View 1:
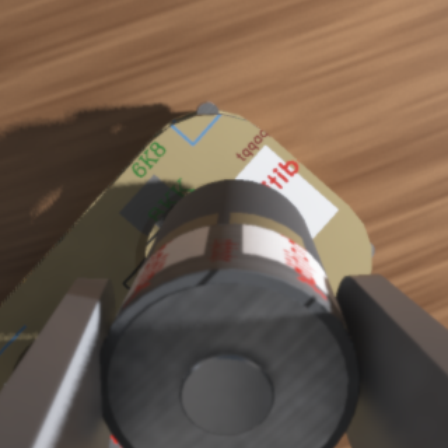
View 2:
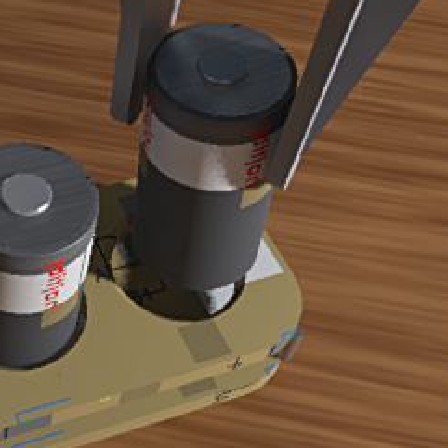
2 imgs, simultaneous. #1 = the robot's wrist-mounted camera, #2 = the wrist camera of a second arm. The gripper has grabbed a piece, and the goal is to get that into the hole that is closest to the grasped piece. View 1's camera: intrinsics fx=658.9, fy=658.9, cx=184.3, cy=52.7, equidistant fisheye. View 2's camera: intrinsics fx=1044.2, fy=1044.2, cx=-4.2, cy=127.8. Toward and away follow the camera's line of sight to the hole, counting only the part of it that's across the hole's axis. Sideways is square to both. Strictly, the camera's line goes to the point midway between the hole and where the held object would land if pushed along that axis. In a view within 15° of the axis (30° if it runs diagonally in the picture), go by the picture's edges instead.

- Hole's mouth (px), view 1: (220, 264)
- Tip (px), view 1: (234, 254)
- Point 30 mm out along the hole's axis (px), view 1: (229, 311)
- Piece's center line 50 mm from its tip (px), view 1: (229, 356)
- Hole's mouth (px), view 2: (175, 261)
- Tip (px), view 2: (194, 239)
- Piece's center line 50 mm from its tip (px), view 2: (216, 104)
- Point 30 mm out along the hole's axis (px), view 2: (196, 189)
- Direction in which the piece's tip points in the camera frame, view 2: [0.04, 0.70, 0.72]
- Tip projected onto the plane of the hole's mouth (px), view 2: (189, 254)
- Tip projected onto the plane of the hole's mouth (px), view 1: (232, 246)
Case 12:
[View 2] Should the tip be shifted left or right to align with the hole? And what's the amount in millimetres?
Left, 3 mm
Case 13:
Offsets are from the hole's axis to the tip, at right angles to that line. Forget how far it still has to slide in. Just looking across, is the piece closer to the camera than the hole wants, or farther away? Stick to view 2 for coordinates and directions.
farther away
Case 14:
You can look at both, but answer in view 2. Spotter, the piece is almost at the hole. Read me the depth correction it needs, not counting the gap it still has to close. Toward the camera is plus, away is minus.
+4 mm
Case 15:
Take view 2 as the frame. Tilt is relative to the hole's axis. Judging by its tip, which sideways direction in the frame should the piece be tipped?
Left
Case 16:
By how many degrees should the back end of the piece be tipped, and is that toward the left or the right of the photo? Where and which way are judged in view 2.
5°, toward the right.
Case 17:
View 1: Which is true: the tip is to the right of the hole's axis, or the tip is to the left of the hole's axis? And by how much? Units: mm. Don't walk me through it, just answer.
Right, 3 mm
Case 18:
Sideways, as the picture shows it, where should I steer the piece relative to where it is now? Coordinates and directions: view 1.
Further left
